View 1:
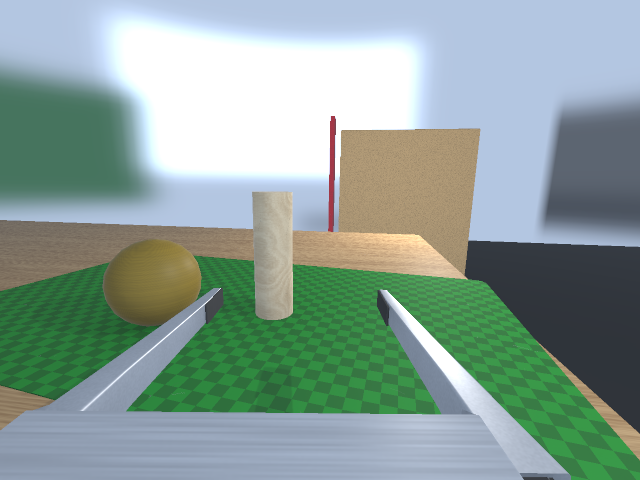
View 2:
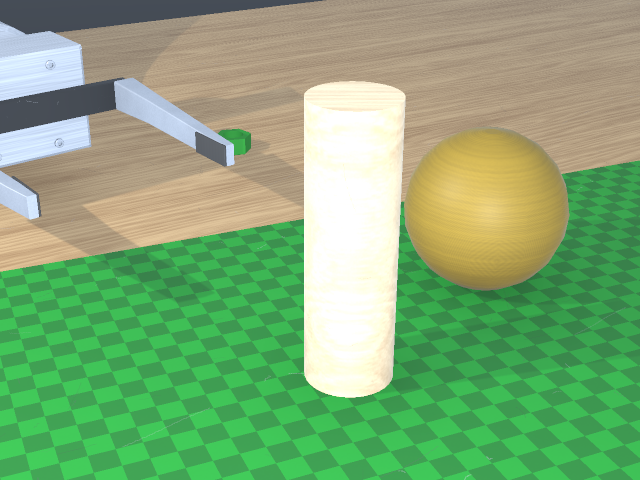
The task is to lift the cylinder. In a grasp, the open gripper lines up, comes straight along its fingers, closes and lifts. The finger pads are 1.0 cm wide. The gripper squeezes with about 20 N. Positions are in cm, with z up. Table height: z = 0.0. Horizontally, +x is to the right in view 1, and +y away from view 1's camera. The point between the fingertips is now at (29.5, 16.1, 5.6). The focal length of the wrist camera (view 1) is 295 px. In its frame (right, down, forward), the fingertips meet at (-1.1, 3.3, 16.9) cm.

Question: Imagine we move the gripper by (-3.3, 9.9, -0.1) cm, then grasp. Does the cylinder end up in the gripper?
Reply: Yes.

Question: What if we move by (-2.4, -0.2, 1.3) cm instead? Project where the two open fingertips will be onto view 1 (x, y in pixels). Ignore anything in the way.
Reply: (177, 274) and (335, 276)

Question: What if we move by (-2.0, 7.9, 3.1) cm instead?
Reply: (228, 223) and (335, 225)

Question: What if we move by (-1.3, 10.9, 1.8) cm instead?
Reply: (245, 233) and (341, 234)

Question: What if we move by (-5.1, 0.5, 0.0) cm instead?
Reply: (139, 291) and (289, 293)

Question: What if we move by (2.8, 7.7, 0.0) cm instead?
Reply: (287, 261) and (393, 262)

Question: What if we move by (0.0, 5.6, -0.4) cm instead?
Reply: (247, 273) and (362, 274)

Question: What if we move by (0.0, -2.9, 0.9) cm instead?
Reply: (202, 301) and (389, 303)

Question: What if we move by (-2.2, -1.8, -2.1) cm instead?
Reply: (173, 346) and (340, 348)
